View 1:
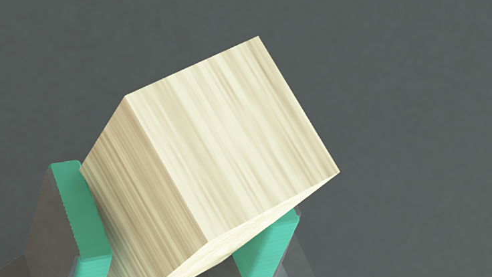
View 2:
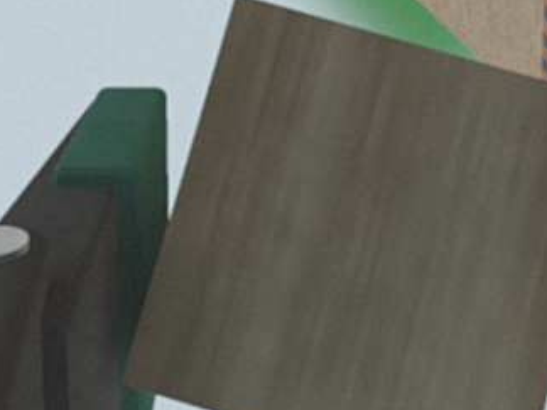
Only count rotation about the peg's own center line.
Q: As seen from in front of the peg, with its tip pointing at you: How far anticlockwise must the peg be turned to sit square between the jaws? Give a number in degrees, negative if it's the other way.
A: -16
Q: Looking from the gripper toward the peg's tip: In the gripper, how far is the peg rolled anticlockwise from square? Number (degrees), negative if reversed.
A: -16
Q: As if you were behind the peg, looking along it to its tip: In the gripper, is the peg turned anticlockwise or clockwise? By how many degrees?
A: clockwise, 16°
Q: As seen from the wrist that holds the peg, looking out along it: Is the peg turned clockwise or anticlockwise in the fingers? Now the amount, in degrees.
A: clockwise, 16°
